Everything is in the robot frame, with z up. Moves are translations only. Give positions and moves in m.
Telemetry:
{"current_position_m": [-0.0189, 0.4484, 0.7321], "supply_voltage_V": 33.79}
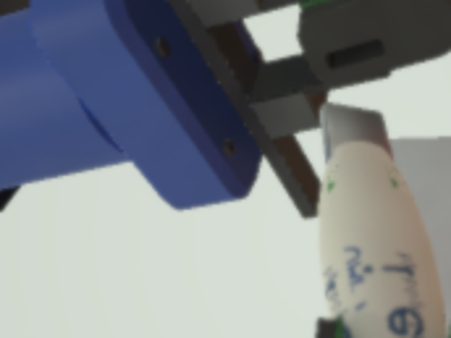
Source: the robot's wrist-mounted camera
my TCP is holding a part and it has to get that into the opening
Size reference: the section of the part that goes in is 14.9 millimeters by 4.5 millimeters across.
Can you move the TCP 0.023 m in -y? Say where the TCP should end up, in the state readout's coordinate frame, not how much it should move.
[-0.0189, 0.4254, 0.7321]

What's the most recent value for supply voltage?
33.79 V
